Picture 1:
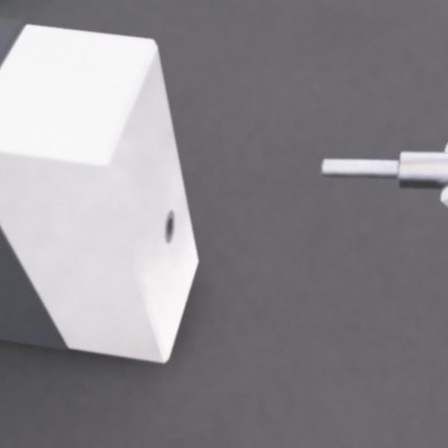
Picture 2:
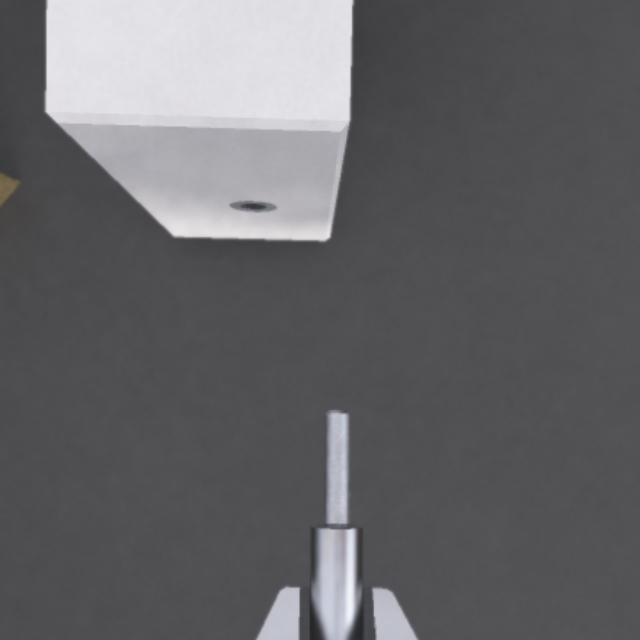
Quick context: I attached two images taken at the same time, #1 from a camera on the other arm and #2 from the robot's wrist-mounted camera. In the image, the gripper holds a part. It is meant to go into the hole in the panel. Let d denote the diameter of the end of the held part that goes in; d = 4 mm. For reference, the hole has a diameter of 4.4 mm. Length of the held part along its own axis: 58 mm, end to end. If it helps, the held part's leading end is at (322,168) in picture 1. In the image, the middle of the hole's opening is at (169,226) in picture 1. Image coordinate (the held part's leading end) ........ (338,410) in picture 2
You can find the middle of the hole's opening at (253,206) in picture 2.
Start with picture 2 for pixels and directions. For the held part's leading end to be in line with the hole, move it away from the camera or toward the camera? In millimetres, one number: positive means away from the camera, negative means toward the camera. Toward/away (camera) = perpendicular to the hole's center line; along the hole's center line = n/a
10.9

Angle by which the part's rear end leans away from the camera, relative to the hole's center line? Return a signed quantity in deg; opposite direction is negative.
-8

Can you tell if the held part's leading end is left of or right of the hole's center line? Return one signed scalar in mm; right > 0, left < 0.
14.5

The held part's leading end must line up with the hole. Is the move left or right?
Left
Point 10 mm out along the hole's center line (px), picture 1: (211,232)
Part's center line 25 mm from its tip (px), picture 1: (432,170)
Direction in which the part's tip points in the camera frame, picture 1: [-0.98, -0.07, 0.19]
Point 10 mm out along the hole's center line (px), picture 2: (252,265)
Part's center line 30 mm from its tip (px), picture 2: (336,606)
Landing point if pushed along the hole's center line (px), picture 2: (343,193)
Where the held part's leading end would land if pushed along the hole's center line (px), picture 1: (179,149)

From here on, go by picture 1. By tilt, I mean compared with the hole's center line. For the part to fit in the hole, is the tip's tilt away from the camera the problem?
Yes

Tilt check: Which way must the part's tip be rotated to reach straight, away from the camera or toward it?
The tip must be rotated 6° toward the camera.

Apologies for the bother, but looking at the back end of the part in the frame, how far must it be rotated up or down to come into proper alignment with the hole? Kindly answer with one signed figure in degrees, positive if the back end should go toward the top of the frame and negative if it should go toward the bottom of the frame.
-6°

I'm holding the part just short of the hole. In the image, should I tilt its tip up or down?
Up
